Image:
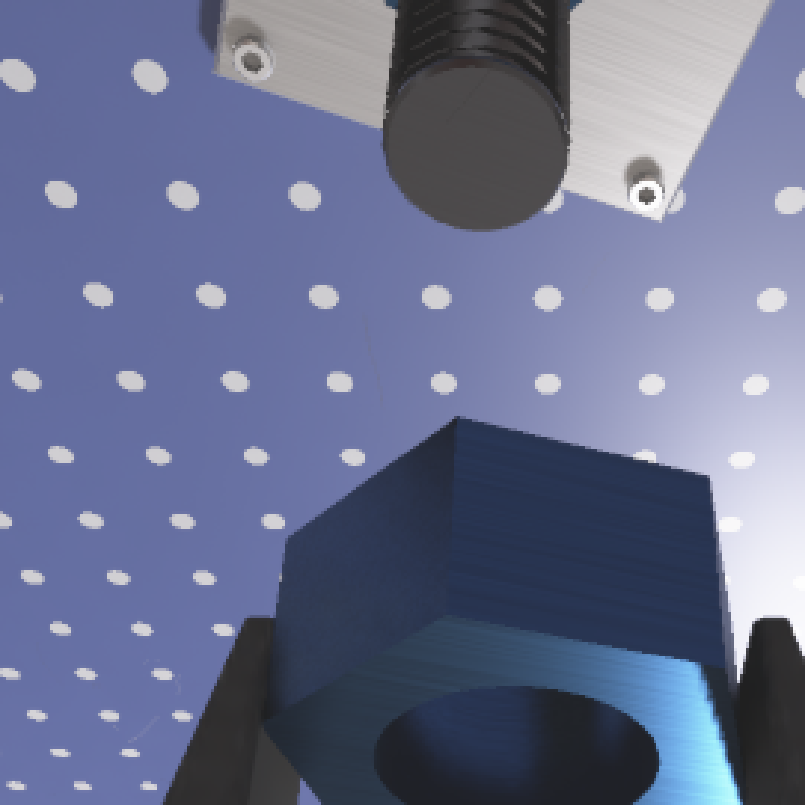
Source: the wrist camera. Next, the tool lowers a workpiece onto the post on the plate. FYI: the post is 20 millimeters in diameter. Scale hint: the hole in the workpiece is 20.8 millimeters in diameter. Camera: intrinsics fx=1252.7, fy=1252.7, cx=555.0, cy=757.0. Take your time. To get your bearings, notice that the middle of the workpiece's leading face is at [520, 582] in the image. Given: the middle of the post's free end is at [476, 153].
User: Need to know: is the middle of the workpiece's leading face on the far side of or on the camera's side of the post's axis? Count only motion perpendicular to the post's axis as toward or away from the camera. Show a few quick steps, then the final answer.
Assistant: Leading end at [520, 582], post at [476, 153]
Gap along the axis ≈ 56.1 mm
Pushed straight on, it lands at [529, 149]
Its miss has a component of 7.5 px towards the camera
Scale that way ≈ 8.99 px/mm
Offset = 7.5 / 8.99 = 0.8 mm
Answer: Camera's side
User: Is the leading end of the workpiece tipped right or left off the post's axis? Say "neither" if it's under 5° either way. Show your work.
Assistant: Leading end at [520, 582]
10 mm back along its center line: [518, 686]
If it were straight, that would be at [518, 687]
The difference has a component of 0.3 px right
At about 13.21 px/mm, that's 0.3 / 13.21 = 0.0 mm
Its back end leans asin(0.0 / 10) = 0° that way
Answer: neither
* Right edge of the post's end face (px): [564, 159]
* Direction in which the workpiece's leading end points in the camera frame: [0.00, -0.86, 0.51]
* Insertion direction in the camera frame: [0.00, -0.86, 0.51]
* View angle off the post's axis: 34°
